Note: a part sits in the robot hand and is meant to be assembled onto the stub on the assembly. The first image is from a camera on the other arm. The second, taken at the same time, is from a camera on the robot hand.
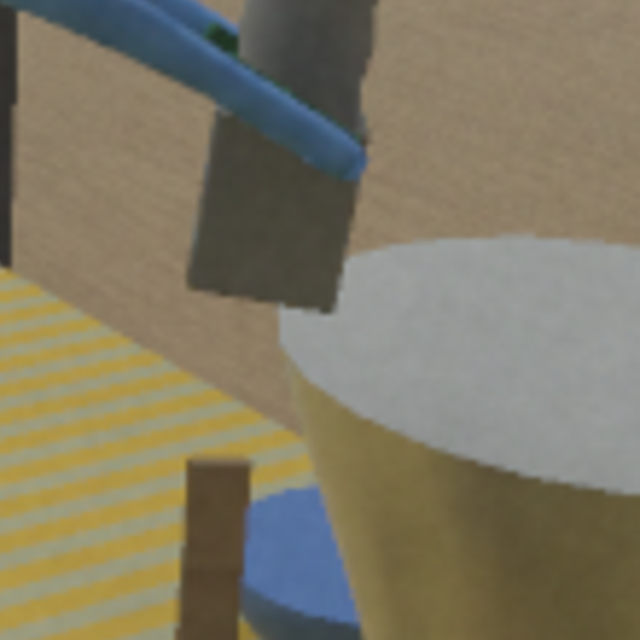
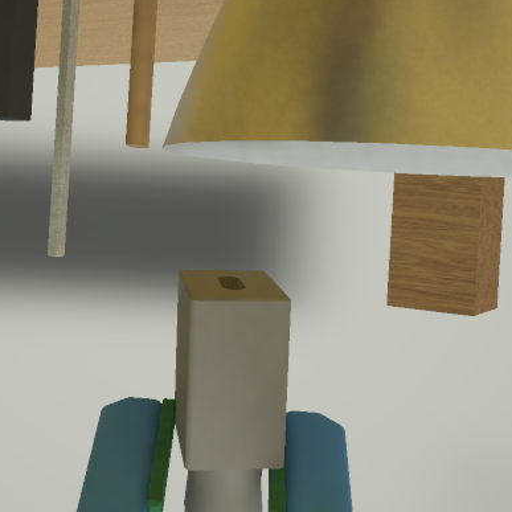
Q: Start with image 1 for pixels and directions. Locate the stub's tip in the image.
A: (220, 461)

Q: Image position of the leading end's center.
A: (259, 286)

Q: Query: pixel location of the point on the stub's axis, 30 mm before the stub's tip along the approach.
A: (239, 191)

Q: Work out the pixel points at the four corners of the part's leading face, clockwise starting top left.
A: (188, 258), (332, 283), (334, 316), (184, 290)

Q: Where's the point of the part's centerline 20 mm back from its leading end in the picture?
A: (292, 110)

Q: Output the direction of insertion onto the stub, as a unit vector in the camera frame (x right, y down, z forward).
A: [-0.04, 0.89, 0.45]

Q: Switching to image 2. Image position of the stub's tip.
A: (137, 146)

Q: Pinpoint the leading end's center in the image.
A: (231, 282)

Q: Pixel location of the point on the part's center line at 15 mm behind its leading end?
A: (226, 403)

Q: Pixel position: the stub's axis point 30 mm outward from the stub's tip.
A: (121, 406)

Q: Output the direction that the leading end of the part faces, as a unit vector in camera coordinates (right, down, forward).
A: [0.03, -0.99, -0.10]

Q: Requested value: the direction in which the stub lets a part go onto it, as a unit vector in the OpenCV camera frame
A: [0.06, -1.00, 0.01]

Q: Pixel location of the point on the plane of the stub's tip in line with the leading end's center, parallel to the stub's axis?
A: (238, 154)

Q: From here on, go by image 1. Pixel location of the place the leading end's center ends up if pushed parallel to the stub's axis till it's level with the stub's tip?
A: (249, 417)

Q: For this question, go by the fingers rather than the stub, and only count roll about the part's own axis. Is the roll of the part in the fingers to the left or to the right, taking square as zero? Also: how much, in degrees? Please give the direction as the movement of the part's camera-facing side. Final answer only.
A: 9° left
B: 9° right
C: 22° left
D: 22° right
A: A

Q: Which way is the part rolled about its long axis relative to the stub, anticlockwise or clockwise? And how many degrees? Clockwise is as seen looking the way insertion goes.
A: 8° clockwise

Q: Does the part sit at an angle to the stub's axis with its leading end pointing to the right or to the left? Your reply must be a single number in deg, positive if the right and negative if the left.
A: -6

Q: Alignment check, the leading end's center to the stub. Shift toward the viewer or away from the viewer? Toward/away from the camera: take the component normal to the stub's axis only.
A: Toward

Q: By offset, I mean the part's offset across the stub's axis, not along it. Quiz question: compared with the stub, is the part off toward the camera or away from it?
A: Away from it

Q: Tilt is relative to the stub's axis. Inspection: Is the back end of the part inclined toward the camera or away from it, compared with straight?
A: The back end is inclined 2° away from the camera.
